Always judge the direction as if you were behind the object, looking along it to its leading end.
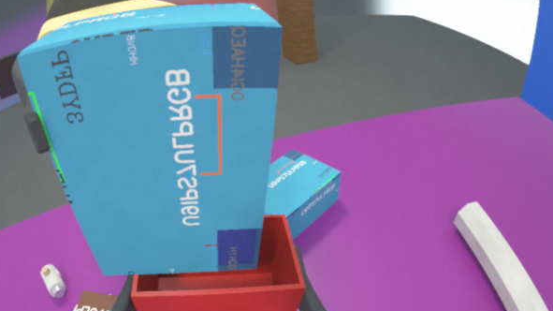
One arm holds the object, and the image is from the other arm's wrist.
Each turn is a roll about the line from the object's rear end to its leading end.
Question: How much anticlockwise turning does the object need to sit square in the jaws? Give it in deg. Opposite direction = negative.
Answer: 22

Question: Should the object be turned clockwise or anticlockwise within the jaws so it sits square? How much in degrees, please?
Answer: anticlockwise, 22 degrees

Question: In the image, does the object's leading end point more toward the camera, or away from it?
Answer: away
